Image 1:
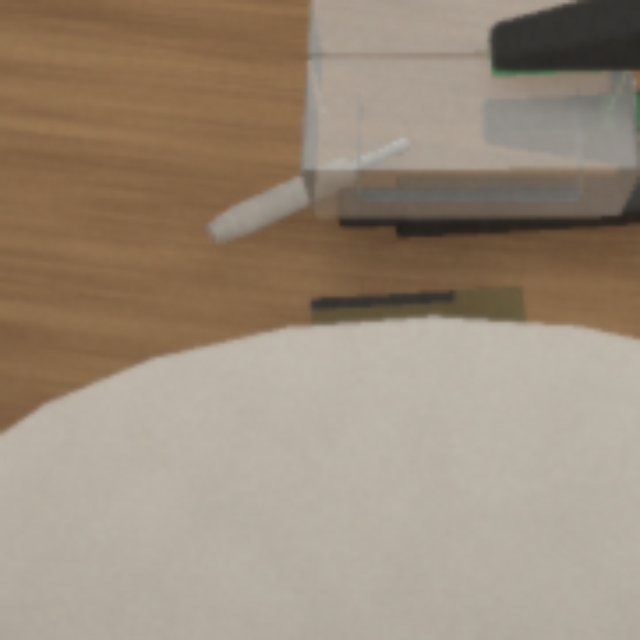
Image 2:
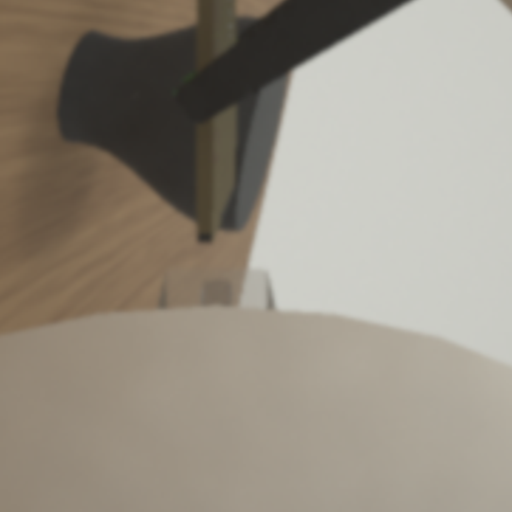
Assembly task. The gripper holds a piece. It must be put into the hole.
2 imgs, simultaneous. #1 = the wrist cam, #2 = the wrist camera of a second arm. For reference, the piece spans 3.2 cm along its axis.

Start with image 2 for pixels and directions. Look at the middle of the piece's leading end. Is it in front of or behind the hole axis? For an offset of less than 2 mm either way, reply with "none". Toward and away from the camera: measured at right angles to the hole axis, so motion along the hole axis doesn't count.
Behind
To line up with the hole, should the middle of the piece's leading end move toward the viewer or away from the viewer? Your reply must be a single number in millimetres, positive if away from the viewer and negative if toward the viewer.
-6
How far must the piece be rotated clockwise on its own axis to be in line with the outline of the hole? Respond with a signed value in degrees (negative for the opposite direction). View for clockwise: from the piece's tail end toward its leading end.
-8
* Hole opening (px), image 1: [470, 195]
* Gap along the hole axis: 12 mm
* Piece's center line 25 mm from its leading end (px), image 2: [218, 38]
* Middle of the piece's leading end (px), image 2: [217, 214]
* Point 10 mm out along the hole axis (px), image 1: [472, 277]
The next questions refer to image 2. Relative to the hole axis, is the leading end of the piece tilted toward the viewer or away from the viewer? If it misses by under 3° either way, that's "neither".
Away
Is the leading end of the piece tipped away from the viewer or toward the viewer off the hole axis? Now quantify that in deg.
Away, 6°
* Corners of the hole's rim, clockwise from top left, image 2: [202, 280], [231, 280], [234, 345], [198, 345]
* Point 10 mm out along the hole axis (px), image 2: [216, 239]
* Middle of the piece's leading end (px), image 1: [416, 294]
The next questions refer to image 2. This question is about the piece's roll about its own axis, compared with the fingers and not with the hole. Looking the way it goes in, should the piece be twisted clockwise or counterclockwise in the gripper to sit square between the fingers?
It should be twisted counterclockwise in the gripper.
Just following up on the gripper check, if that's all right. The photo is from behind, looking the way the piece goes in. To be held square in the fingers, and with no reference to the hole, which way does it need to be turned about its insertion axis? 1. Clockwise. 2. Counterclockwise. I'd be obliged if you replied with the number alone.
2
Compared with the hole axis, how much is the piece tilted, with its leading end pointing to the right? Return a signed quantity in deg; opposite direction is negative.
0
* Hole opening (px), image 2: [216, 309]
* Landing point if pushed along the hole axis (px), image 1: [416, 194]
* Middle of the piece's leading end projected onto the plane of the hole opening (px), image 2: [217, 294]
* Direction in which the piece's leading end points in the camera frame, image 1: [-0.10, -0.91, 0.41]
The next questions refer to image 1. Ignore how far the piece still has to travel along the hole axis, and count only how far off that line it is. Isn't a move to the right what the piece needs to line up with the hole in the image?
Yes
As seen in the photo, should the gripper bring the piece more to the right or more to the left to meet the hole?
It should bring it more to the right.
